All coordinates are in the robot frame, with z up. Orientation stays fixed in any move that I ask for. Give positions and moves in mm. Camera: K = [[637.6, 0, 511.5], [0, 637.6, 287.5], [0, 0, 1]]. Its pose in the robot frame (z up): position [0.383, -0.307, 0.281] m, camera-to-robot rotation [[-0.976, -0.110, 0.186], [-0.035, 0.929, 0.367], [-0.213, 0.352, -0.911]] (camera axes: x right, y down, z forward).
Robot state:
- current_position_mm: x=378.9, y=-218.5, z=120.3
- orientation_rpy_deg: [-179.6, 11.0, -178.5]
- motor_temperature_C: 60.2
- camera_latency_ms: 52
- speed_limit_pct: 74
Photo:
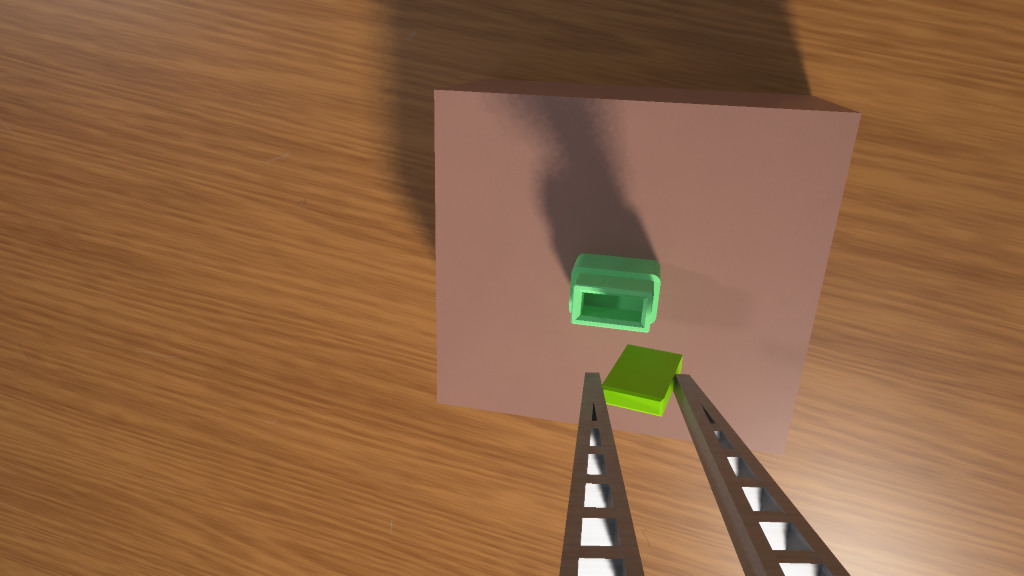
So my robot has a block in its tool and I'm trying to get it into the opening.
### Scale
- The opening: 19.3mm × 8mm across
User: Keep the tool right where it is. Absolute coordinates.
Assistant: x=378.9, y=-218.5, z=120.3

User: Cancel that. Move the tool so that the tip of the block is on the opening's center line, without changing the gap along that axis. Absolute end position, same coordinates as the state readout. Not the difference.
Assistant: x=393.5, y=-228.4, z=120.3
